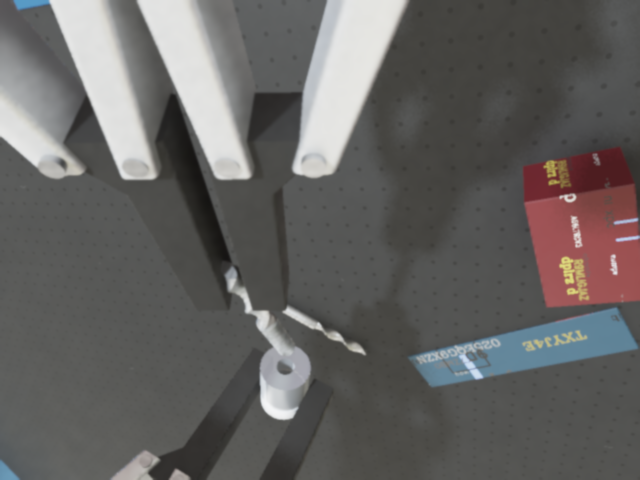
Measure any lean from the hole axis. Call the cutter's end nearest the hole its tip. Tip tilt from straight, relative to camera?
15° away from the camera.
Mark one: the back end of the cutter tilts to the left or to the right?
left
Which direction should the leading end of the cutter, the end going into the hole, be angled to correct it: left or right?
left
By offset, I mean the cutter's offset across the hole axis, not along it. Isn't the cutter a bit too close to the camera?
No
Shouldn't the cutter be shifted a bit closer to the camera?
Yes
